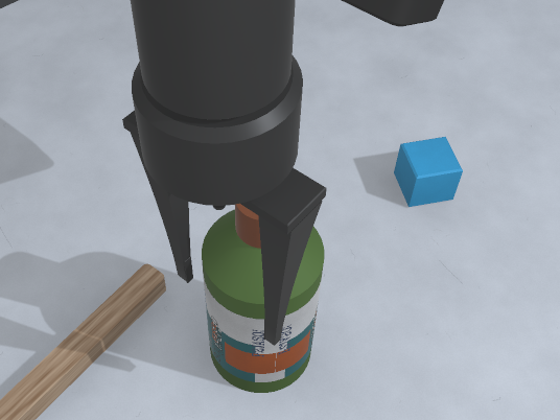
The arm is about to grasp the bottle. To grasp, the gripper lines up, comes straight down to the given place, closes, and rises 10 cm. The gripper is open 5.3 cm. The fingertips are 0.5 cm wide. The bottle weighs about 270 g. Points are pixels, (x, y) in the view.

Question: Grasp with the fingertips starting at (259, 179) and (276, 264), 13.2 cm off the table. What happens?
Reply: It's held firmly, and lifts cleanly.
